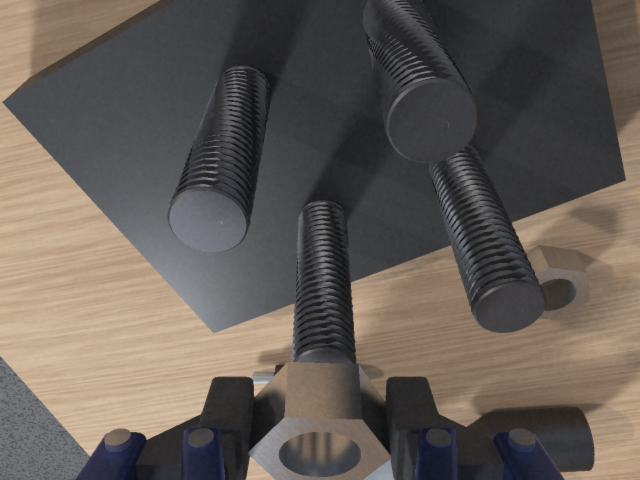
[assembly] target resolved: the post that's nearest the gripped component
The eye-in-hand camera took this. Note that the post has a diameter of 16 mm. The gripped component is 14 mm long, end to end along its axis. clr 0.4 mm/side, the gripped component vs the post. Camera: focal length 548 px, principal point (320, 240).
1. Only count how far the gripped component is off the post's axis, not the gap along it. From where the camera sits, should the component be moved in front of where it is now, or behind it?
behind

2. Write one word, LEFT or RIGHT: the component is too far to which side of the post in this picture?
LEFT

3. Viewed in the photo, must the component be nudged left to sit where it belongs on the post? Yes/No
No
